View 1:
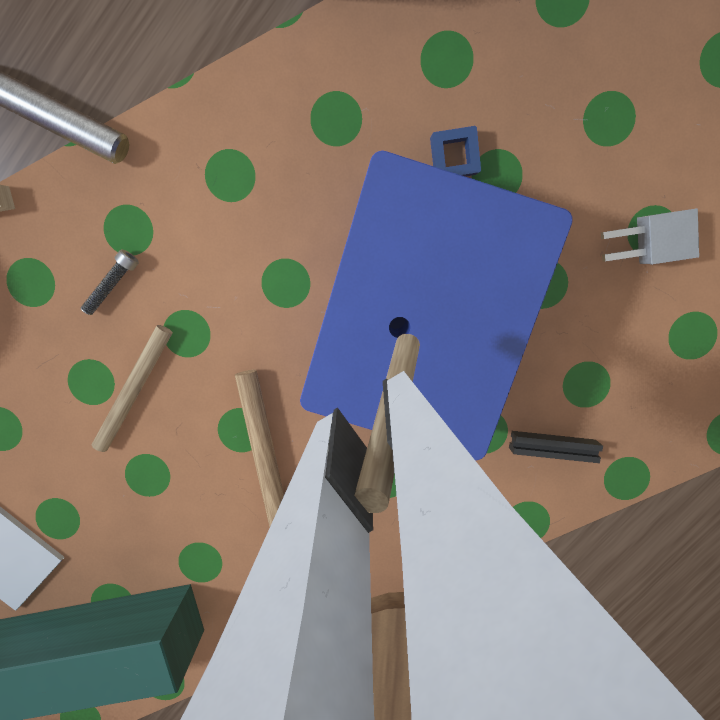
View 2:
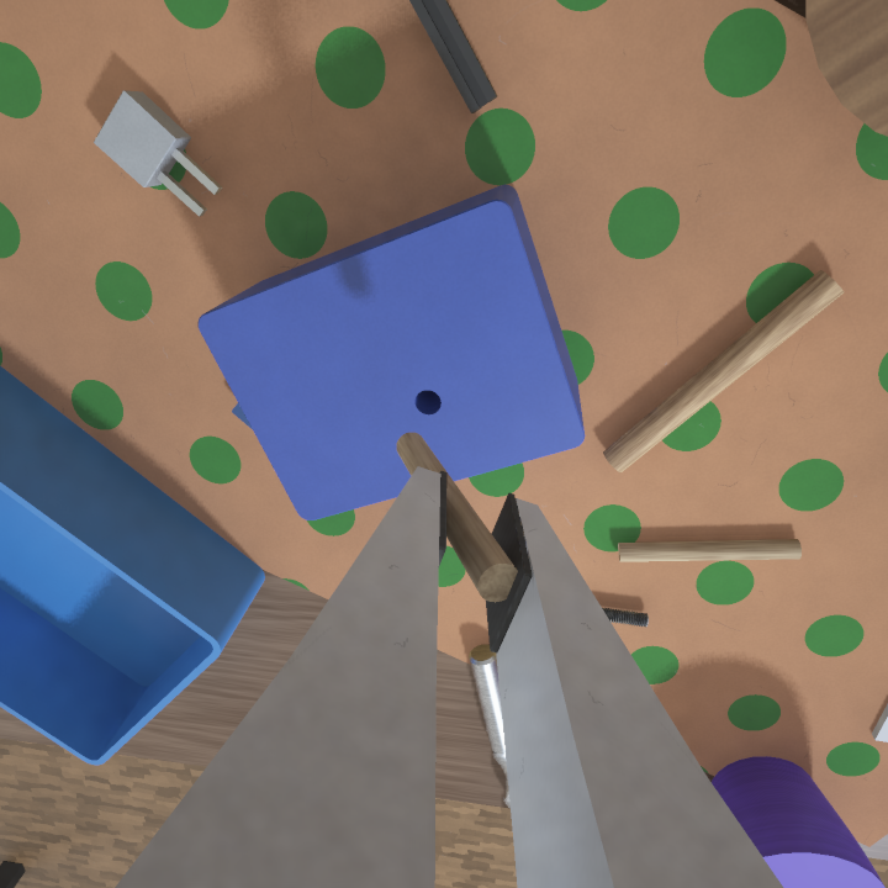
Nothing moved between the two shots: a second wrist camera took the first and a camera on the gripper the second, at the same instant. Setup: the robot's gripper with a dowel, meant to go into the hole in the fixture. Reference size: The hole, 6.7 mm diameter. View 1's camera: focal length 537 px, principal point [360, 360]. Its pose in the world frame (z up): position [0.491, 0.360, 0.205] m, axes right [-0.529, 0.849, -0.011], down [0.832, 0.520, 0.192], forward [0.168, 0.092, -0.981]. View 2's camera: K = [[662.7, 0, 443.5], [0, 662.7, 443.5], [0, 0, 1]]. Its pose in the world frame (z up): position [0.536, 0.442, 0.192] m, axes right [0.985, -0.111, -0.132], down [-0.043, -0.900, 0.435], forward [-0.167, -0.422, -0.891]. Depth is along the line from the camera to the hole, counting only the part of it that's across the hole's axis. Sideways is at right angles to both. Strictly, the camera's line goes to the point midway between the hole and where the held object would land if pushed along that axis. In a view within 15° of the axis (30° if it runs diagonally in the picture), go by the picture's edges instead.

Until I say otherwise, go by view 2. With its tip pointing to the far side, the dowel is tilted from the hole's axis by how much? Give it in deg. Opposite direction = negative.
13
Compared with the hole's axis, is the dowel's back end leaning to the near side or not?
Yes
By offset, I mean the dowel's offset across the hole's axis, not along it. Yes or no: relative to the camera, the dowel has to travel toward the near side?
No
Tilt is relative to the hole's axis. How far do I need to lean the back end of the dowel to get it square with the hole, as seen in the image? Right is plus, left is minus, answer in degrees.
-20°
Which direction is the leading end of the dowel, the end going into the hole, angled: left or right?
left
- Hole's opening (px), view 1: [399, 327]
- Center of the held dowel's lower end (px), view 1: [407, 344]
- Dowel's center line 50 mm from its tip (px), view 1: [376, 479]
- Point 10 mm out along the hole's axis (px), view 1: [401, 331]
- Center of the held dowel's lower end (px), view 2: [410, 445]
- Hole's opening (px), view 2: [428, 402]
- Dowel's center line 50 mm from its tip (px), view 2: [486, 563]
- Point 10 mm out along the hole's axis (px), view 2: [421, 418]
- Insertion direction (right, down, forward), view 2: [0.13, -0.43, 0.89]
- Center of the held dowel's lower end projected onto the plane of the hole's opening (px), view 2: [429, 399]
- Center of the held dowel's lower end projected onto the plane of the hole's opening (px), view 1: [401, 330]
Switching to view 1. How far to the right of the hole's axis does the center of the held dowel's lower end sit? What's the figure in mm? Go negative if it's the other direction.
0.5
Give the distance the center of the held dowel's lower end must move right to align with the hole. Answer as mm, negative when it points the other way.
-0.5
